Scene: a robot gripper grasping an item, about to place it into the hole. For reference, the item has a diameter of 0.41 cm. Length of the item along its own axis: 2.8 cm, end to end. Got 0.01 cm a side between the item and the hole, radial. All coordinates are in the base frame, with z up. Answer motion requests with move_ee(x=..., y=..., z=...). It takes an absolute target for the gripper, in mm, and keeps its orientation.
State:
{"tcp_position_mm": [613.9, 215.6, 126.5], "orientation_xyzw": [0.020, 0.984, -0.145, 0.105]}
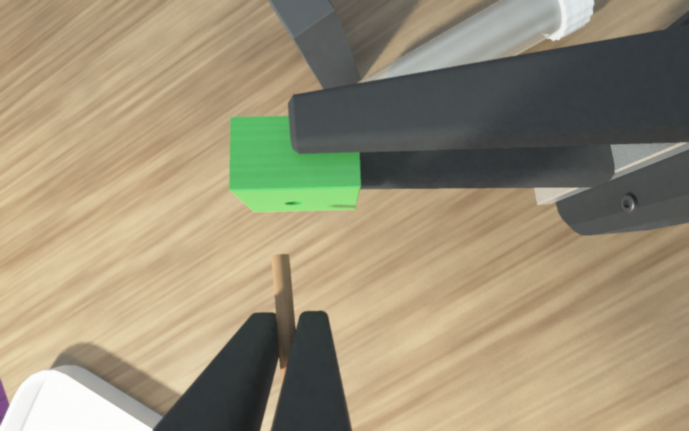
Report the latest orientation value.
[0.020, 0.984, -0.145, 0.105]
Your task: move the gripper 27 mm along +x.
move_ee(x=640.9, y=215.6, z=126.5)
